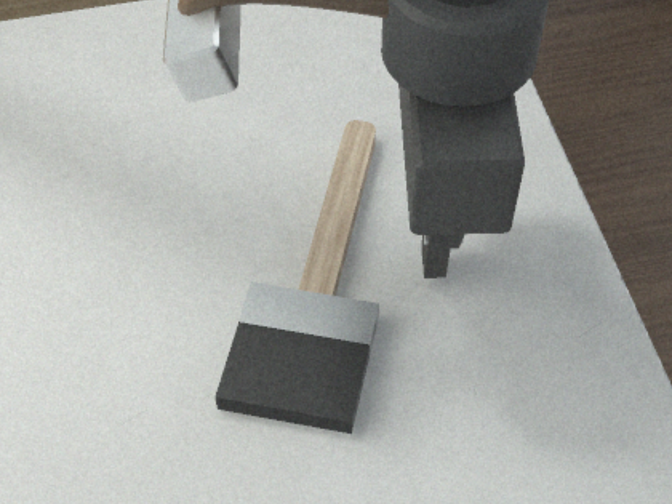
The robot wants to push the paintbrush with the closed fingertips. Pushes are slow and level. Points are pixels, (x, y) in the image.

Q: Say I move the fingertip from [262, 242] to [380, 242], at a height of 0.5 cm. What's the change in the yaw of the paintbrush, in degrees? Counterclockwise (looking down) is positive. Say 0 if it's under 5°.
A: -26

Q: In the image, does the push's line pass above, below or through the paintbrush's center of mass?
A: Above it

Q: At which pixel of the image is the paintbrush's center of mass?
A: [314, 301]

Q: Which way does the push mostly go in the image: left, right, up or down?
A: right
